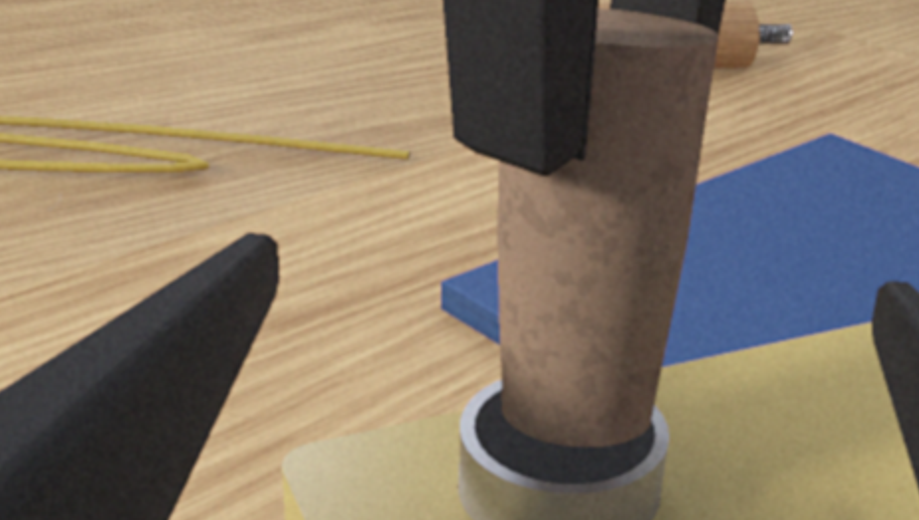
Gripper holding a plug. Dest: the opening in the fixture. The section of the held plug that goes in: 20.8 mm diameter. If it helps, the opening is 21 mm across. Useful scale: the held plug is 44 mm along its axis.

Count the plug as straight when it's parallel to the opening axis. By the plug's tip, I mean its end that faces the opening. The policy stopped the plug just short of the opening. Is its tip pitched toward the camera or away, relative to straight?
Its tip is pitched toward the camera.

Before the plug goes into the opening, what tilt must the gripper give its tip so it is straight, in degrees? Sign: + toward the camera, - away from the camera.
-8°

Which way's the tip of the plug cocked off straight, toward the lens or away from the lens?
Toward

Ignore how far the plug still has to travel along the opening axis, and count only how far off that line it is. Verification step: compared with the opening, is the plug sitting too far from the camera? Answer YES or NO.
YES

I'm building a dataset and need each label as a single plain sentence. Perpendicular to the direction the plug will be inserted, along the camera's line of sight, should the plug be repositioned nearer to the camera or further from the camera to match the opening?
It should be repositioned nearer to the camera.

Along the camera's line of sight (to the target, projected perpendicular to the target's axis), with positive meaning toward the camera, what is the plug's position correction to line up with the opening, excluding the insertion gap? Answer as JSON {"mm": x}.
{"mm": 1.3}

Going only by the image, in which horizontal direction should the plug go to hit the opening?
Leftward

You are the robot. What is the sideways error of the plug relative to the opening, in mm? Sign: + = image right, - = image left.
+1.2 mm
